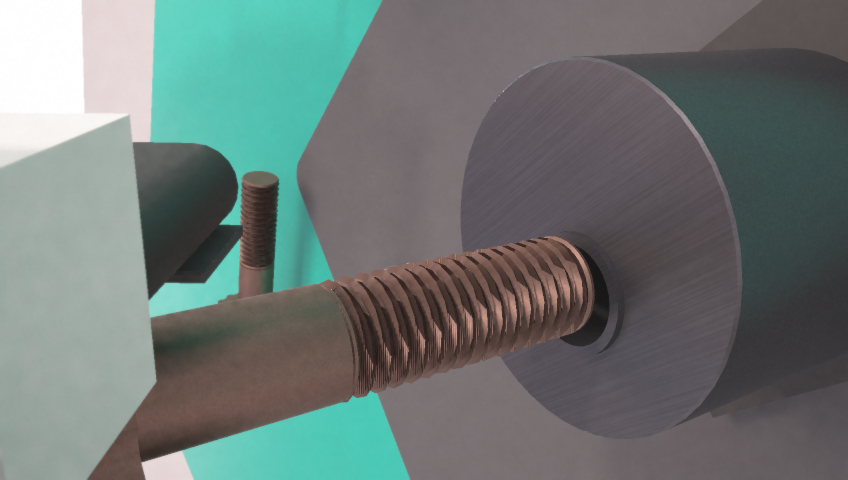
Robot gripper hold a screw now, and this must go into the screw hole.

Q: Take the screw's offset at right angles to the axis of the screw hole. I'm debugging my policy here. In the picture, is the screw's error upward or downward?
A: Upward
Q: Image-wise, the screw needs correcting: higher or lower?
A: Lower
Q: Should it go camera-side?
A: No.
